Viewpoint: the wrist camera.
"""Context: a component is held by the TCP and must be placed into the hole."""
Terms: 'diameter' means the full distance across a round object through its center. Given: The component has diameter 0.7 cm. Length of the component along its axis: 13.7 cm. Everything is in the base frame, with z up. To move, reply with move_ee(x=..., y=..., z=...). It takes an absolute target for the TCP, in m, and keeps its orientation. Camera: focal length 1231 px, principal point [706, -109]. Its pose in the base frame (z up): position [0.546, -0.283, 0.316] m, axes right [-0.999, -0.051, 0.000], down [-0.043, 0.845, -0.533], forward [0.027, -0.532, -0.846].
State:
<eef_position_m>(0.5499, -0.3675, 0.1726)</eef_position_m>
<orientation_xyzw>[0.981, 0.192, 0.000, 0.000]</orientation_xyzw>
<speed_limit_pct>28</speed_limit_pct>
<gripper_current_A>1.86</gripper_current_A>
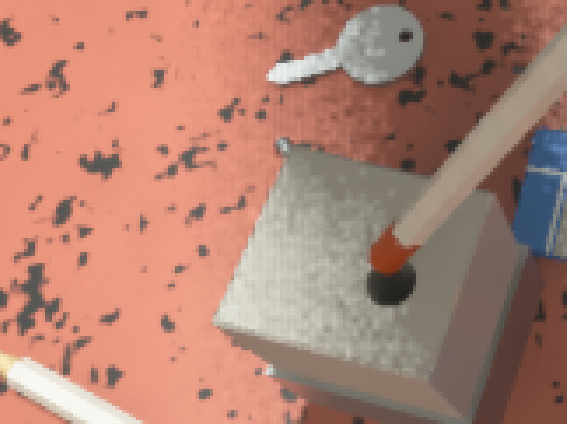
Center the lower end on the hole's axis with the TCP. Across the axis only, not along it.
move_ee(x=0.5482, y=-0.3635, z=0.1726)
